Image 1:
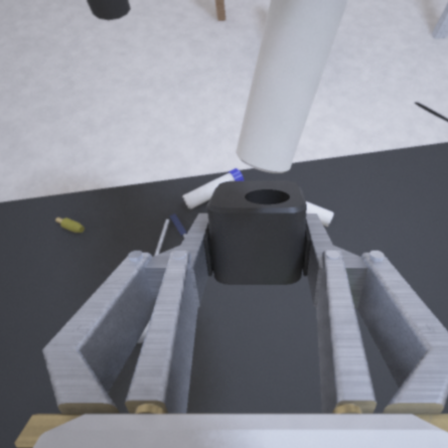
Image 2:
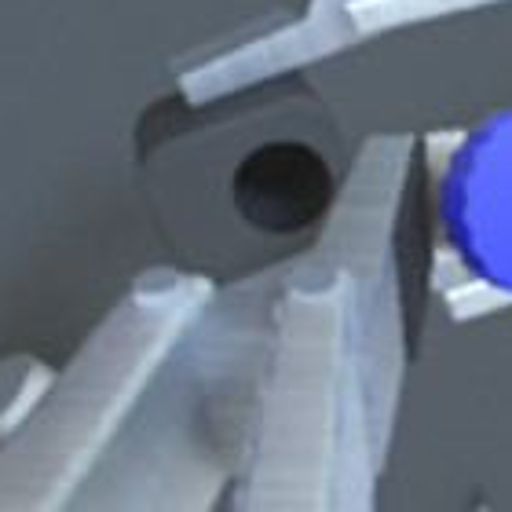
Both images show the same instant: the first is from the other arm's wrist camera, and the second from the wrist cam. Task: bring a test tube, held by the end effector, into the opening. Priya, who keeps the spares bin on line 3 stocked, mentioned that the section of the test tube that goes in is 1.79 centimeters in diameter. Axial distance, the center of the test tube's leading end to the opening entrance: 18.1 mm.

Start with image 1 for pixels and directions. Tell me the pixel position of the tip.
x=262, y=162
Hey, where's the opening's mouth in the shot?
x=267, y=196
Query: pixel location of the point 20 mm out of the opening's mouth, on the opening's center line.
x=267, y=145
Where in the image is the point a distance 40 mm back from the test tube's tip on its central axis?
x=307, y=6
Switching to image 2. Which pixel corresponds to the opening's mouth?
x=283, y=187
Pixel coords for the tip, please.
x=403, y=188
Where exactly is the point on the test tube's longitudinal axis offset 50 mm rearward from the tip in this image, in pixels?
x=492, y=197
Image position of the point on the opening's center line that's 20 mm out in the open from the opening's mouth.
x=300, y=223
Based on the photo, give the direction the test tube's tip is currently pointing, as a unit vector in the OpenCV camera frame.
[-0.35, -0.05, 0.94]
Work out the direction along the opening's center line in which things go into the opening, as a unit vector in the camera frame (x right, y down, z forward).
[-0.36, -0.33, 0.87]
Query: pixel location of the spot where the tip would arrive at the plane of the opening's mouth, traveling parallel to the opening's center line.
x=380, y=159
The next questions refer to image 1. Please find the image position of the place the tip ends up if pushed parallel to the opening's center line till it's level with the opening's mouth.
x=262, y=214
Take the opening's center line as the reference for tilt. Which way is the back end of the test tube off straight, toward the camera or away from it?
Toward the camera, by 5°.
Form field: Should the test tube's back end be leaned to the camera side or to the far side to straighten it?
The back end should be leaned 5° to the far side.
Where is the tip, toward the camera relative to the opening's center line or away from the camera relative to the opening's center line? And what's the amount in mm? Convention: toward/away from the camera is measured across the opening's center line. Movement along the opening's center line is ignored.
toward, 18.9 mm
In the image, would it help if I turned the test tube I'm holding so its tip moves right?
Yes
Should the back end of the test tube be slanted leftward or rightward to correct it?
It should be slanted leftward.
